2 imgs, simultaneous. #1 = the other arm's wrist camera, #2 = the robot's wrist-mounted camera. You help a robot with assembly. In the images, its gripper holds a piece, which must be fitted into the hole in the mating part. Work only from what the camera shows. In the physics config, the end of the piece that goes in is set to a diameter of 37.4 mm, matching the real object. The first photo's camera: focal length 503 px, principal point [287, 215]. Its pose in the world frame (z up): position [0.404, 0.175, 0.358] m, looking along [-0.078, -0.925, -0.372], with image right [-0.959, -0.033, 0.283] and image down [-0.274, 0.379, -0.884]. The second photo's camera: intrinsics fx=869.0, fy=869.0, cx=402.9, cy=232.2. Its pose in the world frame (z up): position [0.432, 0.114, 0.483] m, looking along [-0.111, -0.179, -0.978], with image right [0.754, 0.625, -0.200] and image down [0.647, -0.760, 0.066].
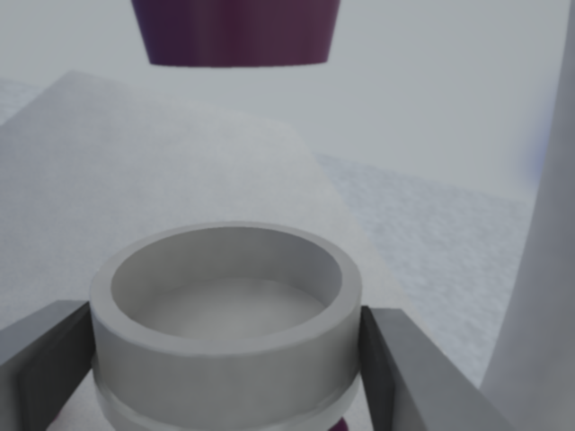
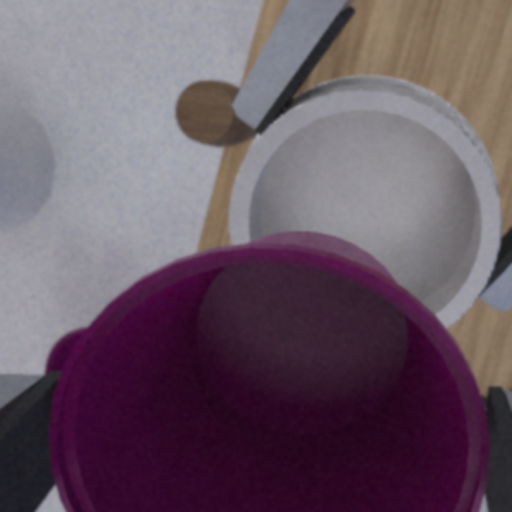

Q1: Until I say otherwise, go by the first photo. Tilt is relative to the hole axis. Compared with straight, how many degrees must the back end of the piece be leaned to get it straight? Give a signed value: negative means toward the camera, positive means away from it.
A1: -2°
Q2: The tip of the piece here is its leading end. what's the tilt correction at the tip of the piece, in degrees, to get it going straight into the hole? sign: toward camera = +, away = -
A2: -2°
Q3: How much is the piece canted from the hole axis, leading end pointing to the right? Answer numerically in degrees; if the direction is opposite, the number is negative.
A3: 1
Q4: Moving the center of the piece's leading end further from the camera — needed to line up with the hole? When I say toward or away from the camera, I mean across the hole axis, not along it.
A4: no
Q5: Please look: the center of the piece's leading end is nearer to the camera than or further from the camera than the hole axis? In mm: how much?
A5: further, 12.2 mm
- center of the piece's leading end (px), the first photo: [239, 61]
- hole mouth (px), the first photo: [229, 271]
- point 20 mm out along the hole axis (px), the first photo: [226, 186]
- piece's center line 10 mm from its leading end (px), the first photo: [238, 11]
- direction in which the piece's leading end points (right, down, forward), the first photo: [0.01, 0.94, 0.35]
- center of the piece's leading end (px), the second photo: [302, 337]
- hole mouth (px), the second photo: [365, 227]
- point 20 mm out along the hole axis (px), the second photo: [361, 250]
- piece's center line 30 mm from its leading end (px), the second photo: [279, 423]
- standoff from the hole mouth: 43.9 mm
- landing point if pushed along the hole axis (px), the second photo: [323, 266]
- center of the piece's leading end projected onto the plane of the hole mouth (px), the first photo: [243, 247]
